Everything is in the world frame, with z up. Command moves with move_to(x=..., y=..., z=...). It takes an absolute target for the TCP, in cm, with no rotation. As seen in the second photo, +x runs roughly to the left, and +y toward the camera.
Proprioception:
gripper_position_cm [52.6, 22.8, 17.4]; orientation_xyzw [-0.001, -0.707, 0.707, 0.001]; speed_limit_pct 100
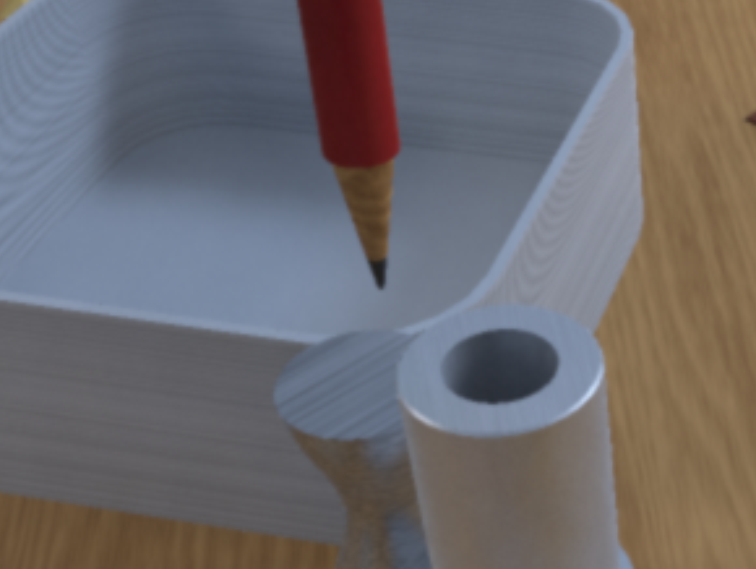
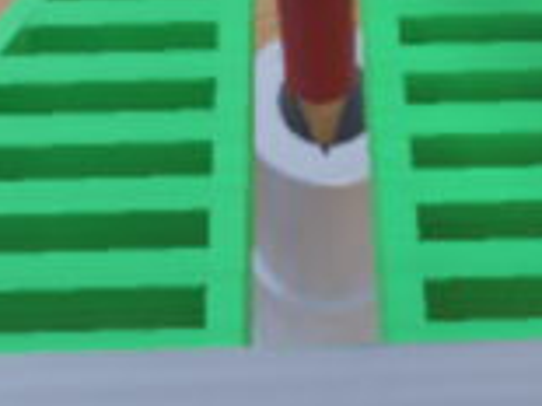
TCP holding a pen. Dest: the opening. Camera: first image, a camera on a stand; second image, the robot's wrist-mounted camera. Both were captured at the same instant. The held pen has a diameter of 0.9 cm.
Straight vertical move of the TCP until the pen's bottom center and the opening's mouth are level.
move_to(x=52.6, y=22.8, z=16.3)

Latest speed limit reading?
100%

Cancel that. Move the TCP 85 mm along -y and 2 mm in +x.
move_to(x=52.8, y=14.3, z=17.4)
